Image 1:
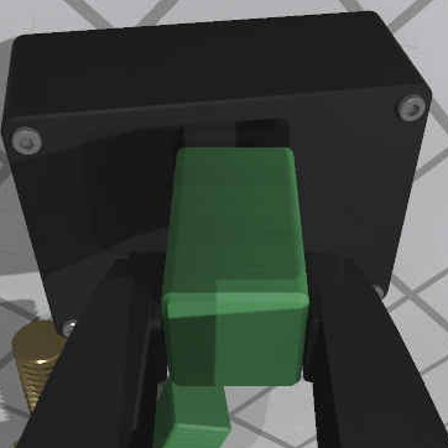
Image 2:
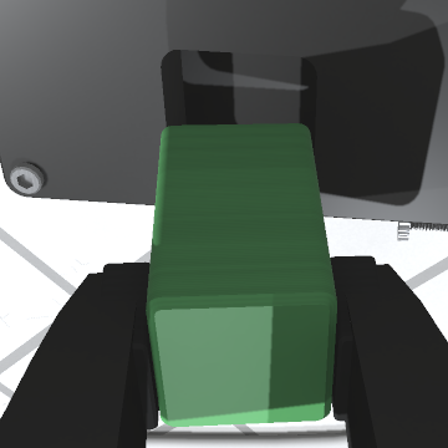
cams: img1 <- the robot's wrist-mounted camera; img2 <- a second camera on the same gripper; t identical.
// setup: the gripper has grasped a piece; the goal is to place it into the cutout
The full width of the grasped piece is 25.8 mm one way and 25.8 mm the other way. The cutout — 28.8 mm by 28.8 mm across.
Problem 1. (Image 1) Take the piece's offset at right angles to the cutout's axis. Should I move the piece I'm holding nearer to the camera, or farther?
I should move it farther.

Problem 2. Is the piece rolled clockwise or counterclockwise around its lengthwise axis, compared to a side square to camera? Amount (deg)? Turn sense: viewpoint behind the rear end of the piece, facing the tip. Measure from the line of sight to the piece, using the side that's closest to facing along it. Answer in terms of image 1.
0°

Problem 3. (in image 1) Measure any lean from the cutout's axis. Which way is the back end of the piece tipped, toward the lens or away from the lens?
Toward the lens

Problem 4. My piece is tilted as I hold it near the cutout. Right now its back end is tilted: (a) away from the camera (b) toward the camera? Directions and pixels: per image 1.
b

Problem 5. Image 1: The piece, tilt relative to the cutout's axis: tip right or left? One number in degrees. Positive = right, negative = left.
9
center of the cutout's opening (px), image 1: (231, 172)
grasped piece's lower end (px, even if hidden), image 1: (235, 192)
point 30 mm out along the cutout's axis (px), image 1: (252, 251)
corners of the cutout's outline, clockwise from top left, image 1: (170, 127), (291, 117), (284, 211), (178, 222)
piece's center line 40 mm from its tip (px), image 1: (235, 317)
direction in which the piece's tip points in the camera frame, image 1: [0.00, -0.71, 0.71]
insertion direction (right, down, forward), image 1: [-0.16, -0.71, 0.69]
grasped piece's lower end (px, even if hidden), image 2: (238, 184)
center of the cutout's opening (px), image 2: (240, 125)
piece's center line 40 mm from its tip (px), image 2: (243, 333)
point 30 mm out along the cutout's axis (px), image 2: (215, 213)
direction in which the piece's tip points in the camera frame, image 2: [-0.08, -0.68, 0.73]
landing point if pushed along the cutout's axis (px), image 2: (248, 146)
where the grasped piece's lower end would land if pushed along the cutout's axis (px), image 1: (226, 158)
